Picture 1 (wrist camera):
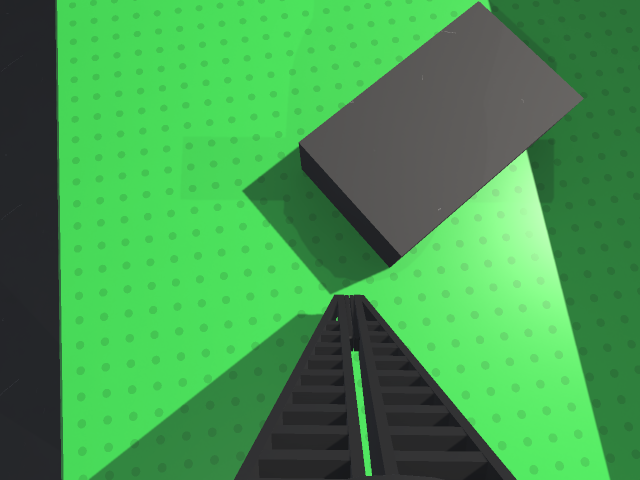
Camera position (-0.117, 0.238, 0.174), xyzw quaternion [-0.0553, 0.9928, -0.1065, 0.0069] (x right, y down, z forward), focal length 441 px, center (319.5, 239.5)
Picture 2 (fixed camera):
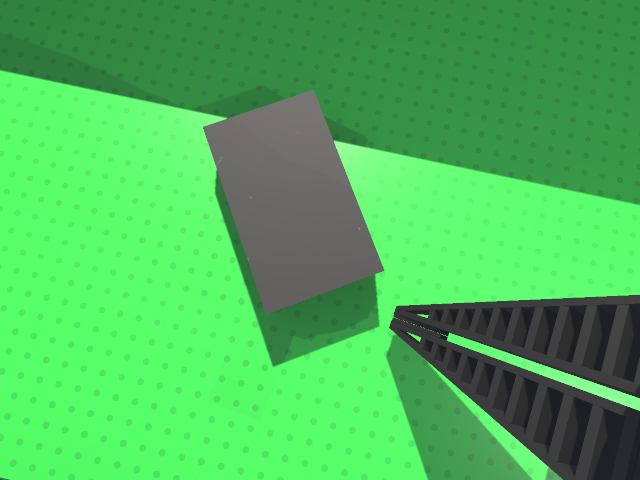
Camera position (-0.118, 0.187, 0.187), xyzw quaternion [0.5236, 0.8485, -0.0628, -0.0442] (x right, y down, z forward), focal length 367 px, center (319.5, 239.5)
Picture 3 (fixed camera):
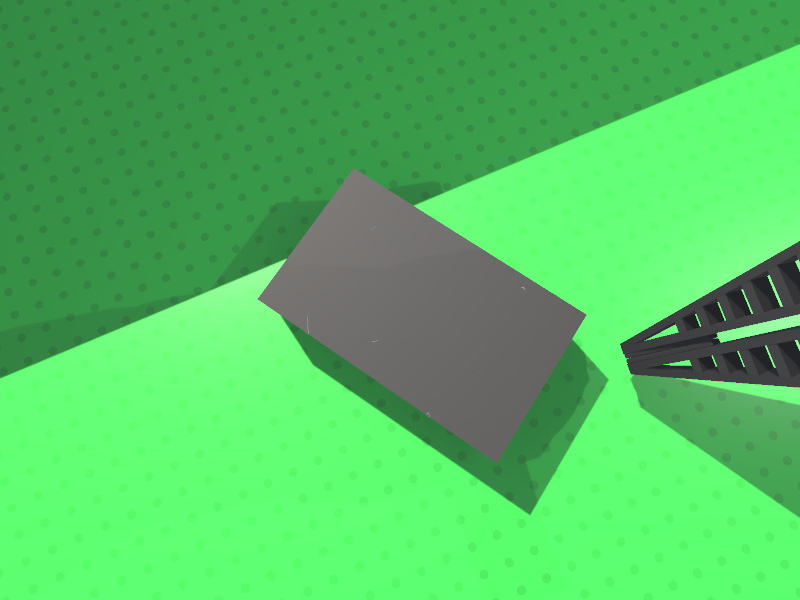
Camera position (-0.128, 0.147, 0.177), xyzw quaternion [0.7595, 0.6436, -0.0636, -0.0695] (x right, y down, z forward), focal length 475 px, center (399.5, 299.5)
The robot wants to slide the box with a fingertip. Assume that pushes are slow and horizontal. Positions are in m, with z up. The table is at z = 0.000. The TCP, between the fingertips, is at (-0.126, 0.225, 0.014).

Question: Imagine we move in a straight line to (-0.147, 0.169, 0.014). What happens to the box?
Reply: It slides along with almost no turn.

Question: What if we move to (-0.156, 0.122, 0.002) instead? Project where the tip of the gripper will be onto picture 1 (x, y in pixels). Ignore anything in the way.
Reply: (439, 74)

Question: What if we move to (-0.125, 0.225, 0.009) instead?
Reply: (344, 301)

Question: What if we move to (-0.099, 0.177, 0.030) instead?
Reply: (287, 151)
